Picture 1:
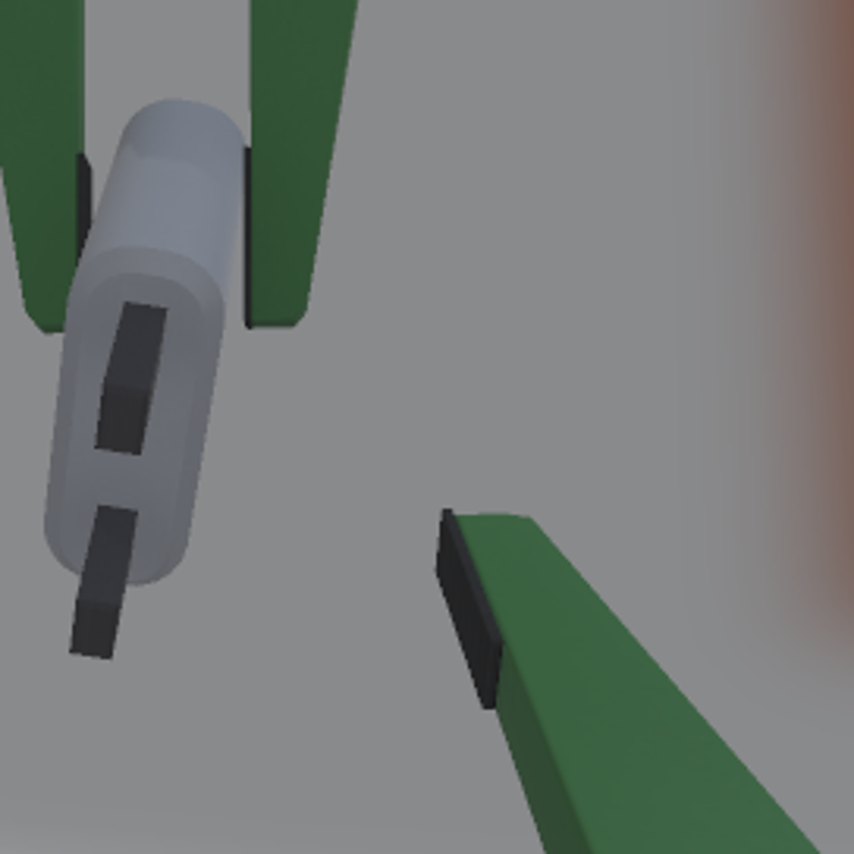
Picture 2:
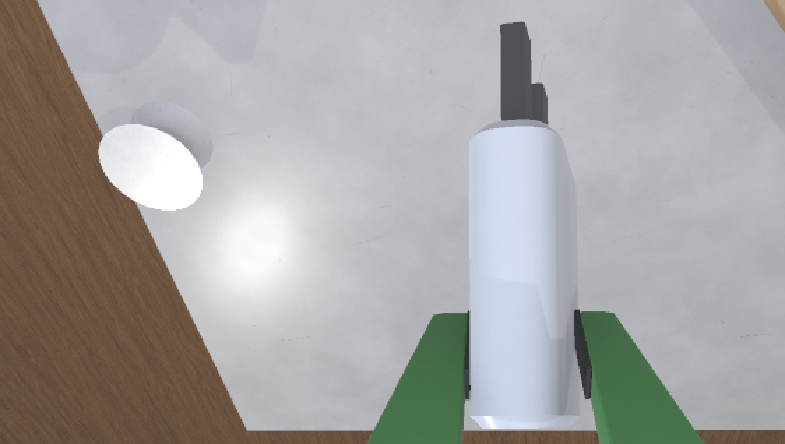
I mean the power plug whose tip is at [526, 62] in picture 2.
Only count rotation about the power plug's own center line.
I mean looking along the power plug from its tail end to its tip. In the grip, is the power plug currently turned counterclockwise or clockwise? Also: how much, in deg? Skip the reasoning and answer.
11 degrees counterclockwise
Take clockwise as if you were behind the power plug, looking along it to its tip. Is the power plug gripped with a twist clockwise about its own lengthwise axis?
no
